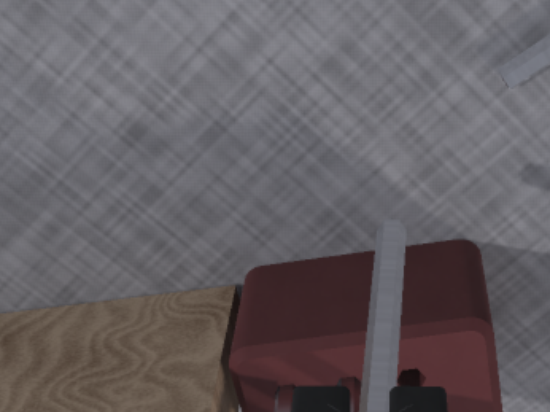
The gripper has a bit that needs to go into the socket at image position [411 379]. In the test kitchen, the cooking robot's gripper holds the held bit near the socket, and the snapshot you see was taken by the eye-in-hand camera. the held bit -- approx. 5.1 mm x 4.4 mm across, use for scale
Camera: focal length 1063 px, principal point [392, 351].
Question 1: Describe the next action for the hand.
Tilt the bit's tail end 4° right and 5° towards the camera, pivoting on its tip. Roll it 9° counterclockwise, as seen from its tail end. Shift the bit 2.5 mm right and 33.3 mm away from the camera. Then slide it straight in.
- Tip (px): [391, 228]
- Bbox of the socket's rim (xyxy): [396, 368, 425, 391]
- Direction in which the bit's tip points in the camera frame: [0.05, -0.65, 0.76]
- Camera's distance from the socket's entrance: 20.5 cm
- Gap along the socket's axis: 0.4 mm
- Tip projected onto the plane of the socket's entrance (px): [391, 227]
